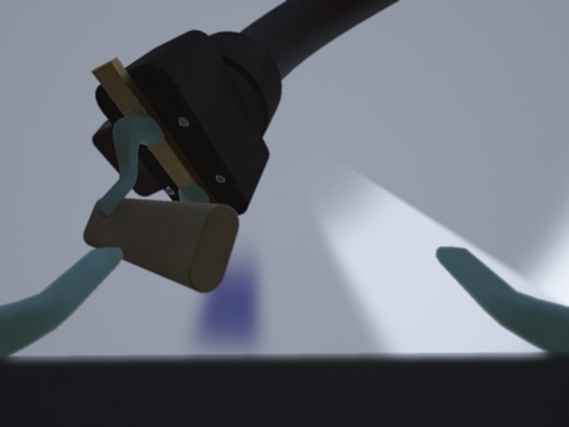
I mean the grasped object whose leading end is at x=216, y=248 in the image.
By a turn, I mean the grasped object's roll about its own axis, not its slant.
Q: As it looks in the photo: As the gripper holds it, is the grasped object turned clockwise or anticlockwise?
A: anticlockwise
